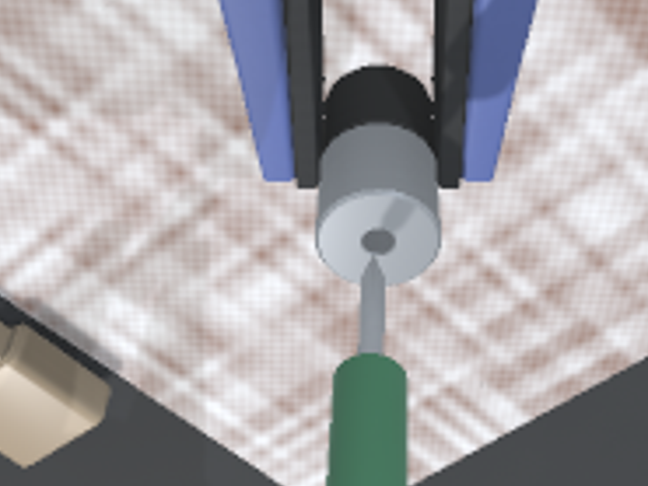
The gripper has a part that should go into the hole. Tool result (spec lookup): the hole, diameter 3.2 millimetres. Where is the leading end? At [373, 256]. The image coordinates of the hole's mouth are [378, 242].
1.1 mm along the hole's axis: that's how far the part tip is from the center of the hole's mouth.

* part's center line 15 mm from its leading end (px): [370, 366]
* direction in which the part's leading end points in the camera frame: [0.02, -0.60, 0.80]
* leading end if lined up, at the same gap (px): [378, 249]
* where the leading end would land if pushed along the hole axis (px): [373, 249]
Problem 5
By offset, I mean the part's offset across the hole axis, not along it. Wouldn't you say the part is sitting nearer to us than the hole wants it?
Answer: No
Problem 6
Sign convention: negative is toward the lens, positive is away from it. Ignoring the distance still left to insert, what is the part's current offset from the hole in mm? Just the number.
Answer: 1.0
